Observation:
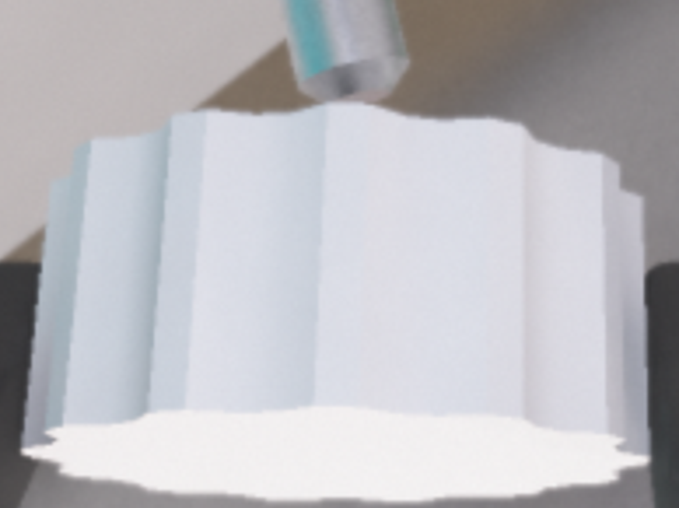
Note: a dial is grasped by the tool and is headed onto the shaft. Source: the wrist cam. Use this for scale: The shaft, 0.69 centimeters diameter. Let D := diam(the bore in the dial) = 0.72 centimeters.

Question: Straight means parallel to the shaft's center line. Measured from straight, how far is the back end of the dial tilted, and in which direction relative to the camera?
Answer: 8.6°, toward the camera
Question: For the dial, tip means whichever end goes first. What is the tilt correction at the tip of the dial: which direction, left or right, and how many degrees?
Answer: Left, 14.7°
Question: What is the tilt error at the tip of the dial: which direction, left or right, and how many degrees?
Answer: Right, 14.7°
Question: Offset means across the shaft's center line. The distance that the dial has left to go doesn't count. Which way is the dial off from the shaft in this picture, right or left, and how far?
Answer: Left, 1.9 mm
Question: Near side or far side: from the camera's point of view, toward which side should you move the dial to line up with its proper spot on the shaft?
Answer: Far side
